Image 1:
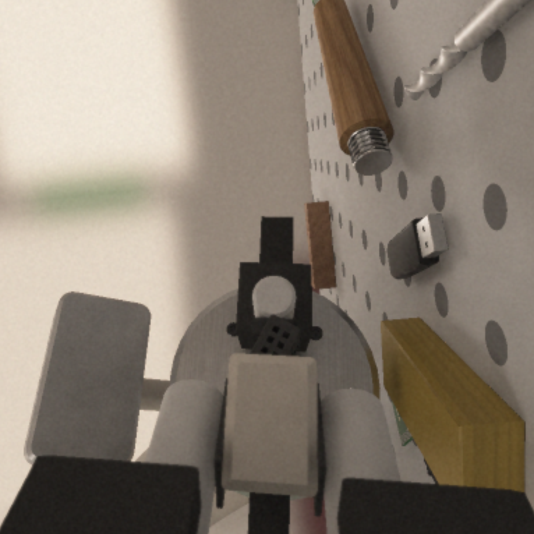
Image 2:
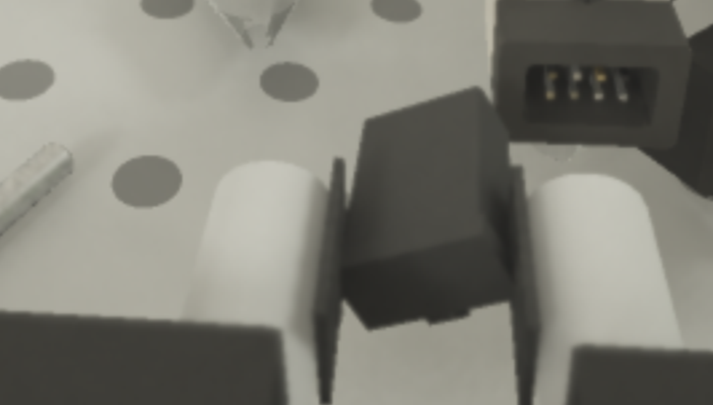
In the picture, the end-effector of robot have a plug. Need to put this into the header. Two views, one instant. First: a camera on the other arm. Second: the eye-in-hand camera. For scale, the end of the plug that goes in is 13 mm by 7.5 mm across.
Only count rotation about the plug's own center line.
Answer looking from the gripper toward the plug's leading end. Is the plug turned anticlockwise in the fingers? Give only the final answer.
Yes
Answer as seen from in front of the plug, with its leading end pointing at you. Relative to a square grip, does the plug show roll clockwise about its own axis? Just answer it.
Yes
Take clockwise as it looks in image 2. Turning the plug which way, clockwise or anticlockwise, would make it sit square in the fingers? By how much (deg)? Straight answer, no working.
Clockwise, 26.7 degrees
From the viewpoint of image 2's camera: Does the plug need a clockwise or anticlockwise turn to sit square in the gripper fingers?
Clockwise
